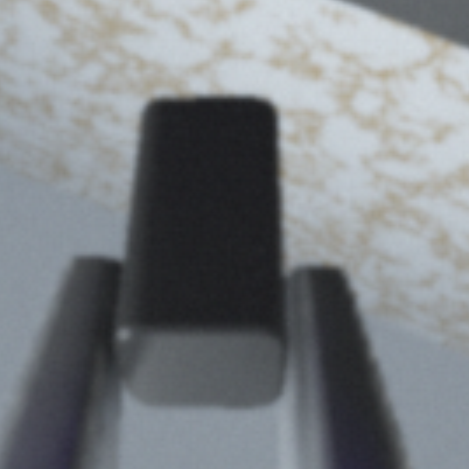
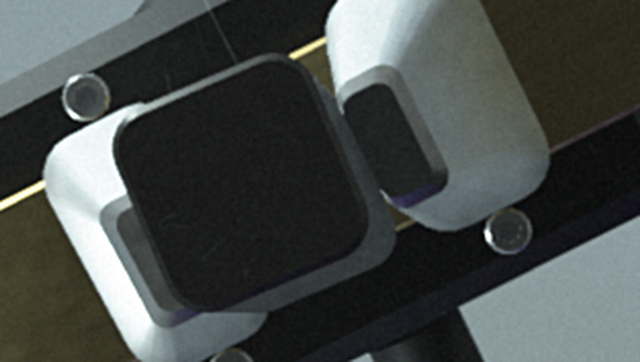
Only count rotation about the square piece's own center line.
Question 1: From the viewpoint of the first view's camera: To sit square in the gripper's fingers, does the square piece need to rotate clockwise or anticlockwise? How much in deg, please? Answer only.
3.7° clockwise
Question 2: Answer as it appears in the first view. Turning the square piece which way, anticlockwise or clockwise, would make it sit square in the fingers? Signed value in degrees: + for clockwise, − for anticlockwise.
3.7
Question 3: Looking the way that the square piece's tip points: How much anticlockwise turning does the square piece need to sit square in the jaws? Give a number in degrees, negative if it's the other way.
-3.7
